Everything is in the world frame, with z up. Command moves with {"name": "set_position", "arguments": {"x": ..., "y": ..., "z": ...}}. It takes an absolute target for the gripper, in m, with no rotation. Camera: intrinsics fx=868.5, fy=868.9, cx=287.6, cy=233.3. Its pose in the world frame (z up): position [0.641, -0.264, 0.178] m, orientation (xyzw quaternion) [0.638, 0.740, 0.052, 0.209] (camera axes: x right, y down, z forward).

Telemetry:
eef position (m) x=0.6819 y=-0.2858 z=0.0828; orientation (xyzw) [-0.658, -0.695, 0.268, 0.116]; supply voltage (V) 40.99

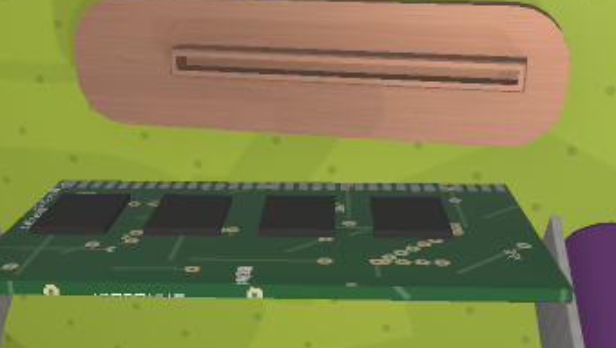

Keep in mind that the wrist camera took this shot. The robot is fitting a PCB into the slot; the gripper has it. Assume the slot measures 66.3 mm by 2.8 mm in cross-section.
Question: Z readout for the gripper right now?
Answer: 0.0828 m
